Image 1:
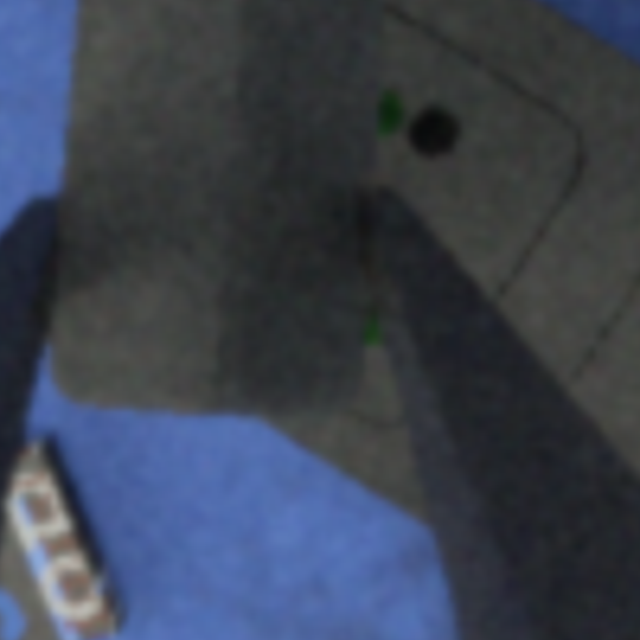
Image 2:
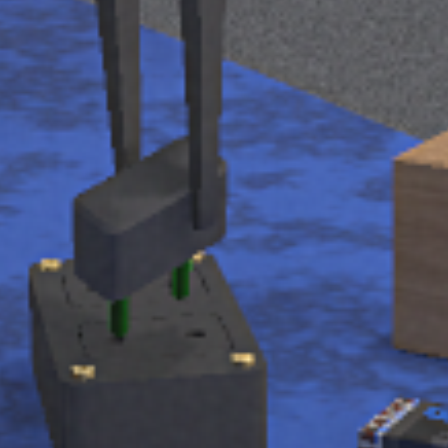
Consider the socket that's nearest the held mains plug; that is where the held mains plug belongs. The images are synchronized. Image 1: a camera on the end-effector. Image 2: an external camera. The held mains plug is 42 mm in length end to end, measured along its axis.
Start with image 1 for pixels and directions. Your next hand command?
Tilt the held mains plug's back end 20 degrees right and 14 degrees toward the bottom of the picture, pivoting on its tip. Twist it 33 degrees clockwise, as seen from its back end. Shift the held mains plug 1 mm left and 1 mm toward the bottom of the picture. Then push it straight in.
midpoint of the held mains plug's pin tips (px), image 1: (380, 217)
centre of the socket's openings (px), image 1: (378, 216)
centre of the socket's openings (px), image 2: (154, 337)
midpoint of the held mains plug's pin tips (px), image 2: (149, 312)
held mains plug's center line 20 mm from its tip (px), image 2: (150, 250)
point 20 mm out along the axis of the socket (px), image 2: (152, 256)
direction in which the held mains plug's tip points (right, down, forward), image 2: [-0.05, 0.77, 0.64]
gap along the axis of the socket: 6 mm
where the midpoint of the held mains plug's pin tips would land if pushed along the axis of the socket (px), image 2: (150, 337)
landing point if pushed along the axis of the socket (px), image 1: (384, 207)
